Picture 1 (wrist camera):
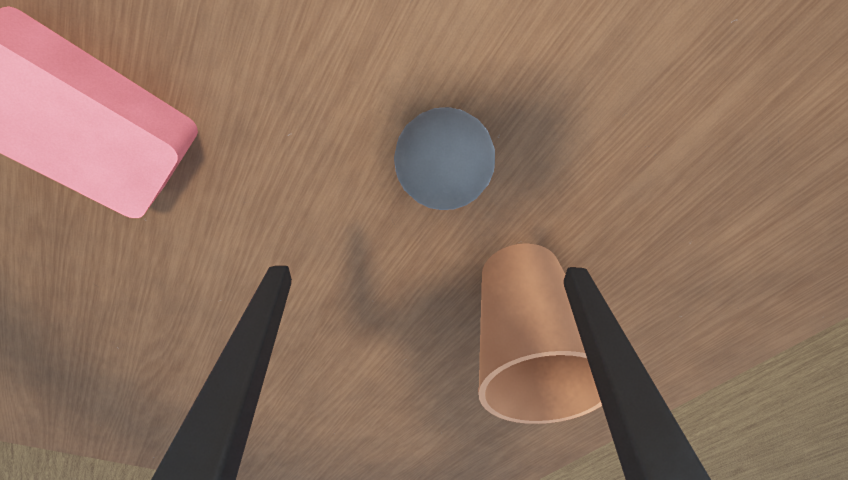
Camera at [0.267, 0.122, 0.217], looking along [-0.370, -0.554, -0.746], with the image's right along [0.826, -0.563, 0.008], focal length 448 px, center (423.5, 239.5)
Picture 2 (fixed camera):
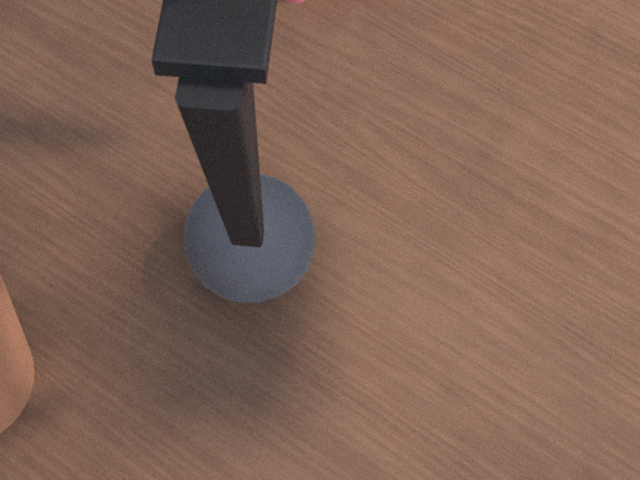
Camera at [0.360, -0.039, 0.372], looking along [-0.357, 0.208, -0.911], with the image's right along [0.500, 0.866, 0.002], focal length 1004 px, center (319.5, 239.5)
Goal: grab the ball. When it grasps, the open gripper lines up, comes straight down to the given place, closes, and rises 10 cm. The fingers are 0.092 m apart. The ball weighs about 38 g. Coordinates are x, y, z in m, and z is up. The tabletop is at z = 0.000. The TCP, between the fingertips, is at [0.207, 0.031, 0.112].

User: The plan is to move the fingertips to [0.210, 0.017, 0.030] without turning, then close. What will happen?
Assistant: It's held firmly, and lifts cleanly.

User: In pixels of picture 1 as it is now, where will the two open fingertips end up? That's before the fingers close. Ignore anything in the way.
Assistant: [350, 165] and [539, 167]

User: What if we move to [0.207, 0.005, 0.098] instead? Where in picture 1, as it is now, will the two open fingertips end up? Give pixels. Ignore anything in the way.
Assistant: [345, 284] and [581, 285]

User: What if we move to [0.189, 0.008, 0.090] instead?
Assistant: [309, 284] and [531, 285]

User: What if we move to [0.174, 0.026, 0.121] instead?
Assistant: [226, 337] and [487, 338]
